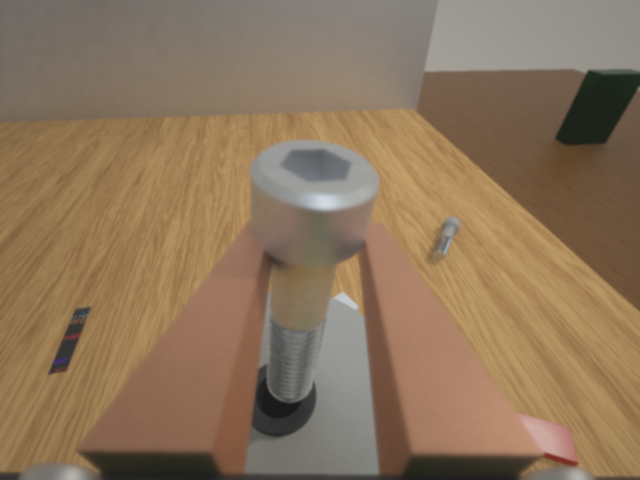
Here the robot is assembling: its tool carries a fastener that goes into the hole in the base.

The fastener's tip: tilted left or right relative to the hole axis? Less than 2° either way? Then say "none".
Left

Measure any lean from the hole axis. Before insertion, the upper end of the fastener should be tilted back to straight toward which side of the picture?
Left

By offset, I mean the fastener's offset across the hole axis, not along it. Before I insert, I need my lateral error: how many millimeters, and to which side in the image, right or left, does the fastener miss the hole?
3.8 mm, right

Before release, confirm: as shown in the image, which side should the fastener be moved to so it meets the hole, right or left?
Left

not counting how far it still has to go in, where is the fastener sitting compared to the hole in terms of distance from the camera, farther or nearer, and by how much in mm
nearer, 1.1 mm

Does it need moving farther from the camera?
Yes.

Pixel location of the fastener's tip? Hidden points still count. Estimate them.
(289, 379)

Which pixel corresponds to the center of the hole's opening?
(279, 393)

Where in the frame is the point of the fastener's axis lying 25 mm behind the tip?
(295, 337)

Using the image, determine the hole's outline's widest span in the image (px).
49

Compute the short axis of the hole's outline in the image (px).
45

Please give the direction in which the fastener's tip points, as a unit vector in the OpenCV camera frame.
[-0.12, 0.78, 0.62]

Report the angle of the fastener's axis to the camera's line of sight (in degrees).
27

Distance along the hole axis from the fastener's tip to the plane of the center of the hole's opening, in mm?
10.7 mm

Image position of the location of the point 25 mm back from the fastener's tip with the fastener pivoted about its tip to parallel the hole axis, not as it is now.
(286, 337)

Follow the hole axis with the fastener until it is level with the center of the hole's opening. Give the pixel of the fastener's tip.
(290, 394)
